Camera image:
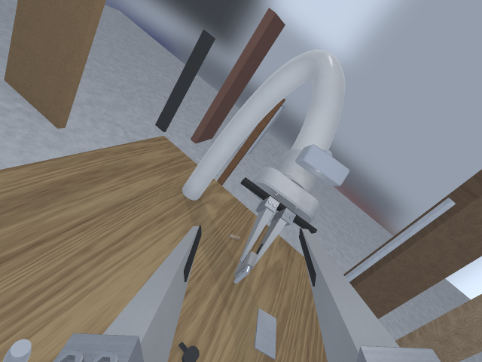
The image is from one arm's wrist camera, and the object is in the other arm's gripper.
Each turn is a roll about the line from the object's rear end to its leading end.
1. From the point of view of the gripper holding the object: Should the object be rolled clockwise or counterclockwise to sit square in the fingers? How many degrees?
counterclockwise, 1.6°
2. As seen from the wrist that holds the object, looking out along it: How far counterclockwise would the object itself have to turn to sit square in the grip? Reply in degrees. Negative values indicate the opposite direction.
+1.6
